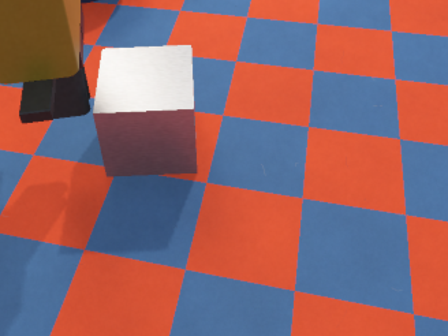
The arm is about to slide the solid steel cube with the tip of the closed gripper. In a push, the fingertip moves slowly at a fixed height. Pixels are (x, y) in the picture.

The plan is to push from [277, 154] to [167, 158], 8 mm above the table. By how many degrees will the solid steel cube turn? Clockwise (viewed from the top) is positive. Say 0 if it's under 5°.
14
